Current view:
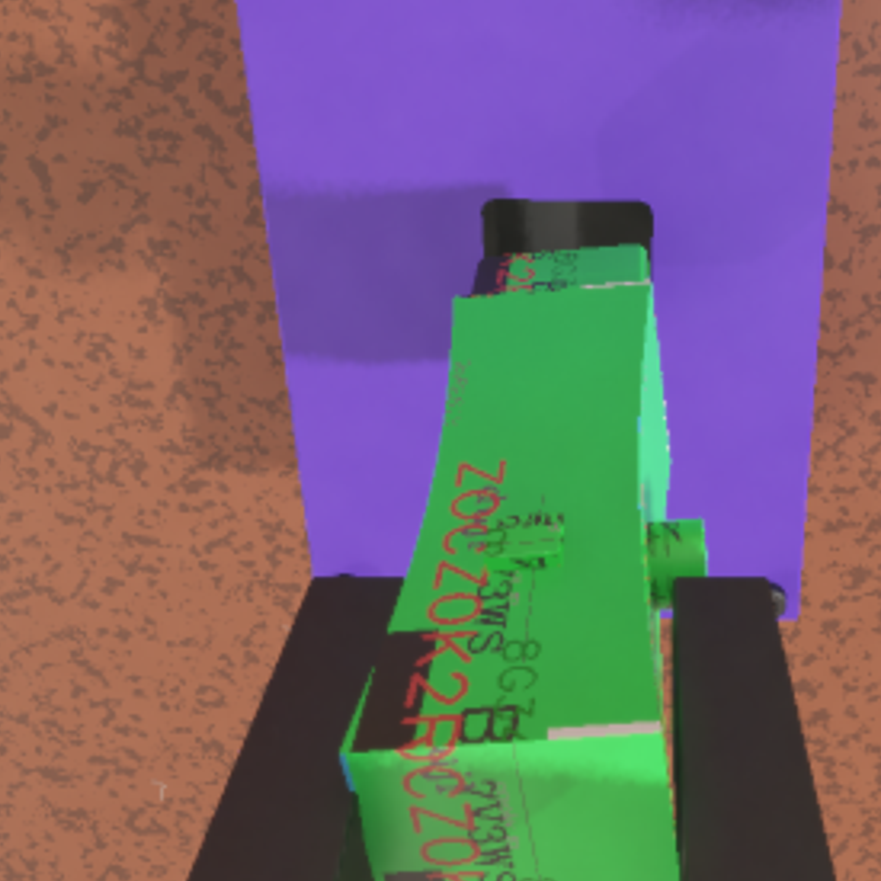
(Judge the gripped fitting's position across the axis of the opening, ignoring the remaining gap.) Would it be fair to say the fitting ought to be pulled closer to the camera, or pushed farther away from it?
pulled
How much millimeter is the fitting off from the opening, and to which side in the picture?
1.2 mm to the right
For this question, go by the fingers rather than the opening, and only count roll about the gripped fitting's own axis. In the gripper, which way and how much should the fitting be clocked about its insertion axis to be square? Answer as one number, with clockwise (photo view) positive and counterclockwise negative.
6°
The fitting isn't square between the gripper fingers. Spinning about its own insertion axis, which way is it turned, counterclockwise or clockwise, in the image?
counterclockwise
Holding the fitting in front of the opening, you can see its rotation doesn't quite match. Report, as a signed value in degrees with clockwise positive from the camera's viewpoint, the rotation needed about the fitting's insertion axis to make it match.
+6 degrees
